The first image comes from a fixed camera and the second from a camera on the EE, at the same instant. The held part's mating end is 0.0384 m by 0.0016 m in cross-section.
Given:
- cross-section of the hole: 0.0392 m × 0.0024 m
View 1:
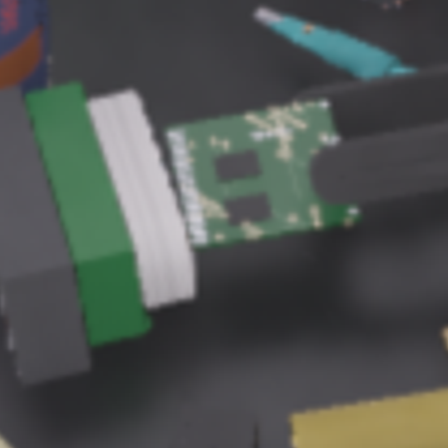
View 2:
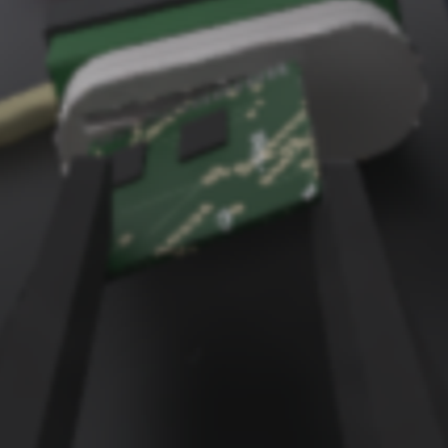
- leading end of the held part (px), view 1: (178, 188)
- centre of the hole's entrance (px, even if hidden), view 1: (168, 191)
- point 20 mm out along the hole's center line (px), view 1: (244, 173)
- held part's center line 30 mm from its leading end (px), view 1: (294, 167)
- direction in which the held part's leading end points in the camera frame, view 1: [-0.99, 0.17, -0.02]
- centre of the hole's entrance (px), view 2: (192, 98)
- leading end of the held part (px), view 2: (193, 104)
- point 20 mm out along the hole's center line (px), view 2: (198, 150)
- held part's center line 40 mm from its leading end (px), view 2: (184, 237)
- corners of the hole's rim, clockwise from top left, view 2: (82, 117), (300, 66), (302, 78), (85, 129)
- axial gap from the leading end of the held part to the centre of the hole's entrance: 2.8 mm
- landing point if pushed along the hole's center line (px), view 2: (192, 97)
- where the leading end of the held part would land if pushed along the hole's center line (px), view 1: (168, 190)
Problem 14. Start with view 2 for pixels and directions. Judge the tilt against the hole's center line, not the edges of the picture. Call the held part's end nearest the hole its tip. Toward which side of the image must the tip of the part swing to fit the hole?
Left
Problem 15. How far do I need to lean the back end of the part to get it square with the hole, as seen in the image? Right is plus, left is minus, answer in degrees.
4°
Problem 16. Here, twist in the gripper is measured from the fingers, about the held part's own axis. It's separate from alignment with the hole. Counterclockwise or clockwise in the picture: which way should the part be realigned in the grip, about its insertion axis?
clockwise
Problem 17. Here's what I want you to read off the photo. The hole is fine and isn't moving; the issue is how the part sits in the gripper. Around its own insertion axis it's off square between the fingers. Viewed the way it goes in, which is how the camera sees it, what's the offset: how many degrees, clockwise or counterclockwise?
25 degrees counterclockwise
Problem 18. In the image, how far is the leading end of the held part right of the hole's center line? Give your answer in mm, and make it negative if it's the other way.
0.0
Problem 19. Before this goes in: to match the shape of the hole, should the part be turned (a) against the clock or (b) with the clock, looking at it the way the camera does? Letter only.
b
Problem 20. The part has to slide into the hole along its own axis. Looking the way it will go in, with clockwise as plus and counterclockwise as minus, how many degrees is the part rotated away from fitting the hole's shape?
-11°
